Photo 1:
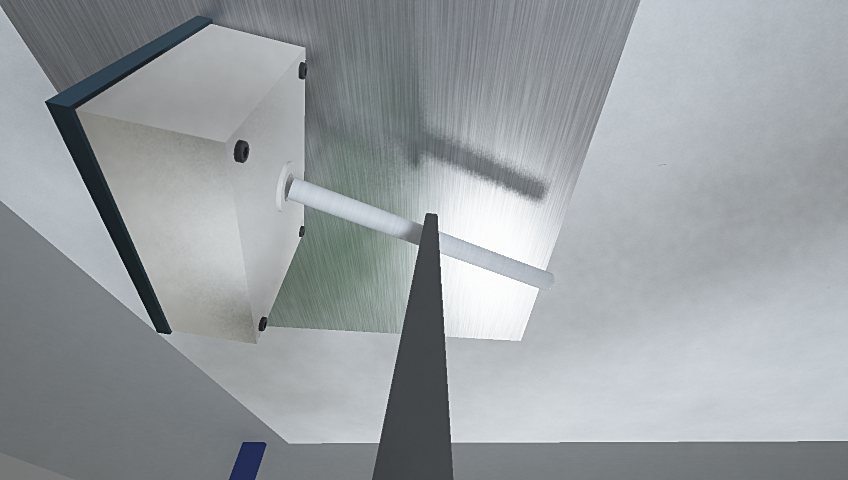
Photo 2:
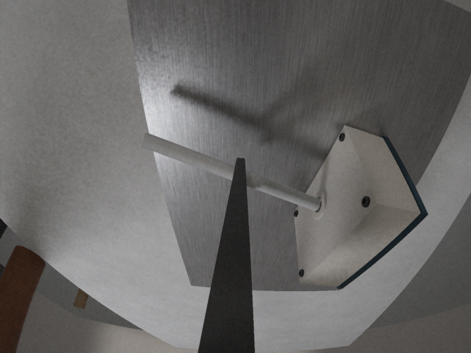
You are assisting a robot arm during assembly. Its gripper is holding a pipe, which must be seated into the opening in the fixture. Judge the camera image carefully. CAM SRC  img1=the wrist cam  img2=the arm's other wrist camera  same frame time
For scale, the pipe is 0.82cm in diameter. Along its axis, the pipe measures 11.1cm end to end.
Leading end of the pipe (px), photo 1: (291, 188)
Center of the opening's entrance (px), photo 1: (288, 187)
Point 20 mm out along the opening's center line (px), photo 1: (344, 199)
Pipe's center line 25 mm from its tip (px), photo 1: (358, 212)
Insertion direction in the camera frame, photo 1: [-0.97, -0.20, -0.11]
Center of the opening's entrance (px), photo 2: (317, 205)
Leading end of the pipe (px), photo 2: (316, 204)
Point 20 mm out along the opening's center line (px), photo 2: (289, 199)
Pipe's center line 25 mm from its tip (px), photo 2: (283, 192)
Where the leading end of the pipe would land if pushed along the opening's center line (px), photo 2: (317, 204)
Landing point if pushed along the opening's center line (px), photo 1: (288, 187)
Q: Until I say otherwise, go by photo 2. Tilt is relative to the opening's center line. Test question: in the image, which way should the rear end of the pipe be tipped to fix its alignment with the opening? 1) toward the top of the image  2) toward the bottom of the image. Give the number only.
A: 2
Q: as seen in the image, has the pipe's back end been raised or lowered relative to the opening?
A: it's been raised.
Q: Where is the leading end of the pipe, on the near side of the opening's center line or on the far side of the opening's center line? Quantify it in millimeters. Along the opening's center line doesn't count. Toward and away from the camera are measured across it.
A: 0.0 mm
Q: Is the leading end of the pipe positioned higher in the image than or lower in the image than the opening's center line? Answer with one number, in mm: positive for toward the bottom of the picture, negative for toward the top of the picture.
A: 0.0
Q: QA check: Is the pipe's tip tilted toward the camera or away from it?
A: The tip is tilted 8.2° away from the camera.
